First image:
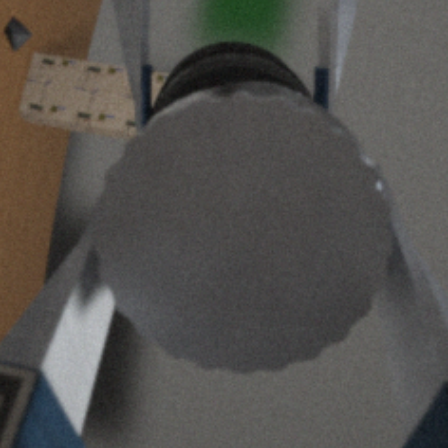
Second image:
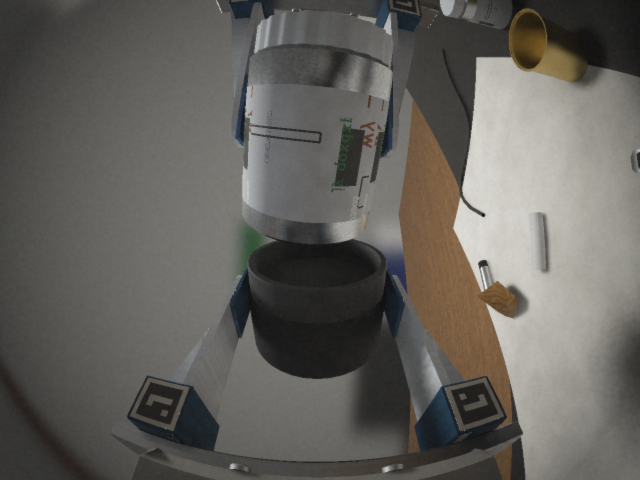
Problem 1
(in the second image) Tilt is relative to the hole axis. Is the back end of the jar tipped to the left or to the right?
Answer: right
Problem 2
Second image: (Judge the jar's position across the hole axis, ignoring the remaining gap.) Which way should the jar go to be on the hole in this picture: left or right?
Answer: right
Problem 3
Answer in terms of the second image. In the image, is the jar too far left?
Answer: Yes
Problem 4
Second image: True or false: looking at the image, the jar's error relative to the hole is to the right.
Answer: False
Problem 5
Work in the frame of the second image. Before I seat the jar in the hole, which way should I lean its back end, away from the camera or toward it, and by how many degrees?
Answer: Away from the camera, by 10 degrees.
